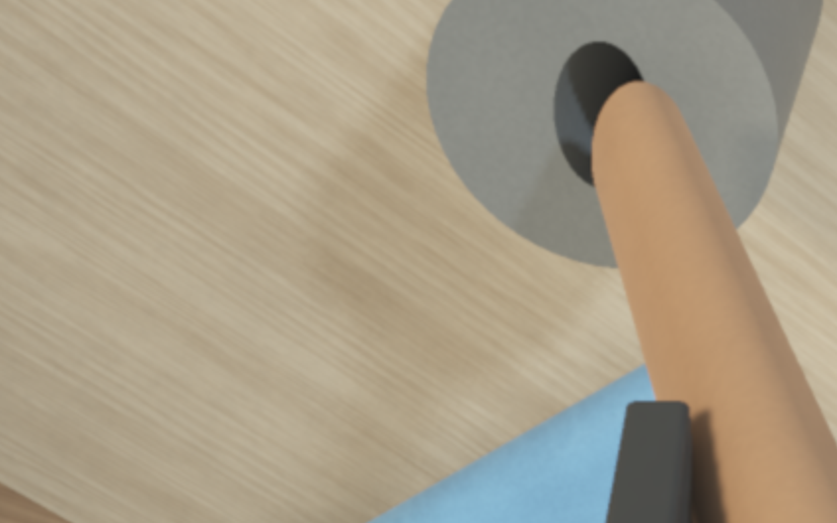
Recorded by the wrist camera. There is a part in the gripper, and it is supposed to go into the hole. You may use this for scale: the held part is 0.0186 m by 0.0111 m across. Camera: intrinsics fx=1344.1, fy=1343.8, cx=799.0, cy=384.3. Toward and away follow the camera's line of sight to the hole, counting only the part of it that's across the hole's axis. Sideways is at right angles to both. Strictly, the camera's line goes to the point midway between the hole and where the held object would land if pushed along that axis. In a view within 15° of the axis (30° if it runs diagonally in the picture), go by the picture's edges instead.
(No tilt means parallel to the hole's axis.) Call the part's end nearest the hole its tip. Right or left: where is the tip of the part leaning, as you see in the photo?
left
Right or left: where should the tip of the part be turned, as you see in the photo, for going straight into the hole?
right
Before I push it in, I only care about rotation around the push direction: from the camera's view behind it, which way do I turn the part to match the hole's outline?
Clockwise
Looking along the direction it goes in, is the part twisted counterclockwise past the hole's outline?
Yes.
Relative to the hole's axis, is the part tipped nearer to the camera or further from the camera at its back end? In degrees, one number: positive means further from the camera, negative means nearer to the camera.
-17
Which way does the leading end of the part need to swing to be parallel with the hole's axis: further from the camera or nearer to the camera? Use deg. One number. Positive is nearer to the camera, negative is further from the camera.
17
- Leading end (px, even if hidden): [641, 159]
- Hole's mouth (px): [602, 118]
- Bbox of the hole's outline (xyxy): [553, 41, 651, 189]
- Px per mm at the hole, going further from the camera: 7.4
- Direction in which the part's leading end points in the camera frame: [-0.24, -0.51, 0.83]
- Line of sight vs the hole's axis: 32°
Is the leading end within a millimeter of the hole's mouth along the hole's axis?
No
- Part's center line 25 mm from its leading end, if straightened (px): [580, 288]
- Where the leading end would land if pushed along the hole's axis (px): [656, 127]
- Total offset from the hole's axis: 6.3 mm
